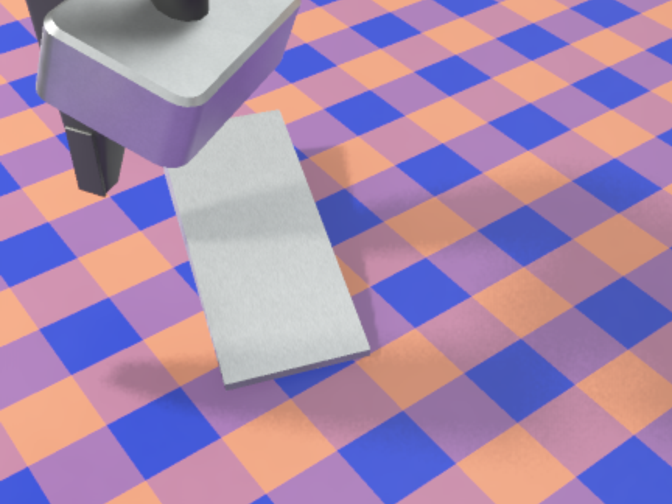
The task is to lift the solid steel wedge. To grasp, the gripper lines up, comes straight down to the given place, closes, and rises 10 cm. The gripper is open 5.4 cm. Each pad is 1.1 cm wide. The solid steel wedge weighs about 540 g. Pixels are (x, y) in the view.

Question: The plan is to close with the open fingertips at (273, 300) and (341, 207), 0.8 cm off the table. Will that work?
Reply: No
